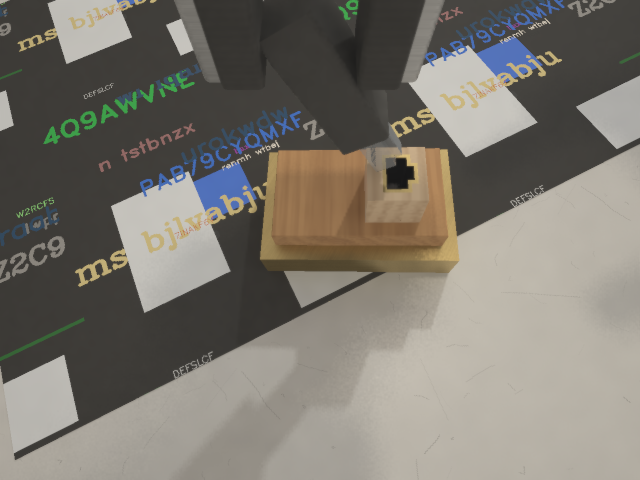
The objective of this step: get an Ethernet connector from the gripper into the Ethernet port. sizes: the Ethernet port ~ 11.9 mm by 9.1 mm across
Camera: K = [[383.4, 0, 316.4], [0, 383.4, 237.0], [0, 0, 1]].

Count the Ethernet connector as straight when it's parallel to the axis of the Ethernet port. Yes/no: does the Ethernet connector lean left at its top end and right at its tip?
yes
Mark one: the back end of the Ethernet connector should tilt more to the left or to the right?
right
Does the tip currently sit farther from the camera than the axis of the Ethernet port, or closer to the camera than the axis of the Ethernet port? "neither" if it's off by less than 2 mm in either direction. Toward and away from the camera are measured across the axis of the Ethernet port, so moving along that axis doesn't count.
farther
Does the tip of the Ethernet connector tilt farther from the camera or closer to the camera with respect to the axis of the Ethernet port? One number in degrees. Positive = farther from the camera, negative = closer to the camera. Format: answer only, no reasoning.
-2
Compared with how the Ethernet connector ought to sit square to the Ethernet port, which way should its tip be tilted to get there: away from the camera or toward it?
Away from the camera
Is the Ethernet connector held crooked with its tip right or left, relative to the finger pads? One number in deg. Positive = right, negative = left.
32
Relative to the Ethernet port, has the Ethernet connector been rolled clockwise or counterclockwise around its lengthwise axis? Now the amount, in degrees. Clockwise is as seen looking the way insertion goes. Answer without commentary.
2° counterclockwise
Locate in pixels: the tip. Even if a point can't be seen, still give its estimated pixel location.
x=385, y=155
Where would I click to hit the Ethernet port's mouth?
x=396, y=173
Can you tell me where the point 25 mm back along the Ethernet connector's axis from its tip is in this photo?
x=349, y=100
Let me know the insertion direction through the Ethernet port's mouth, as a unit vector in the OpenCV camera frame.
[0.07, 0.36, 0.93]
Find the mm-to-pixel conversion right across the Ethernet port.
3.1
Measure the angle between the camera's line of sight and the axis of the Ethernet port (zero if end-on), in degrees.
31
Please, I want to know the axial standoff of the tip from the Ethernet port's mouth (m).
0.0055
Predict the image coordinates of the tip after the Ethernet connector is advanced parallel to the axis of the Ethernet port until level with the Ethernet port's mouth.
x=383, y=164
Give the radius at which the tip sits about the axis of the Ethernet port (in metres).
0.0054
